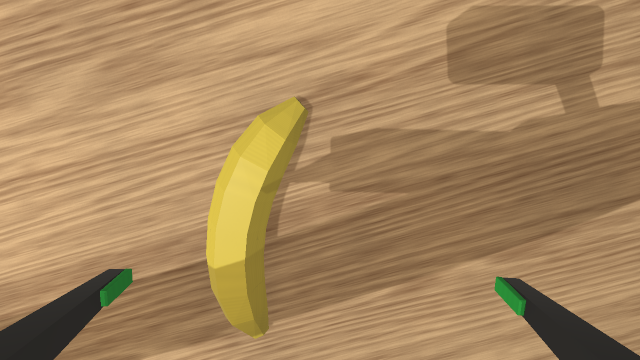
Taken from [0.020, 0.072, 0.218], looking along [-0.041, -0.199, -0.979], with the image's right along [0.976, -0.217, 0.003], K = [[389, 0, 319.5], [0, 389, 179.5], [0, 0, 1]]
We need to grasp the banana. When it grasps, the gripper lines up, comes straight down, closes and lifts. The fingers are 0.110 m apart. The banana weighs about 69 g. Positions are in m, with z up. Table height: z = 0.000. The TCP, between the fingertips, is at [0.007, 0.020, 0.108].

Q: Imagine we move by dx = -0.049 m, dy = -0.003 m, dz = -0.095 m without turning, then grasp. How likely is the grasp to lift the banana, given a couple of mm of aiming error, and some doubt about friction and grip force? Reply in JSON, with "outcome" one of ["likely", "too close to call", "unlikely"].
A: {"outcome": "too close to call"}

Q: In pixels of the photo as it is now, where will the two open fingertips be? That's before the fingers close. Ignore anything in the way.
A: [131, 221] and [331, 226]

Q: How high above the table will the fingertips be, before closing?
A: 0.013 m
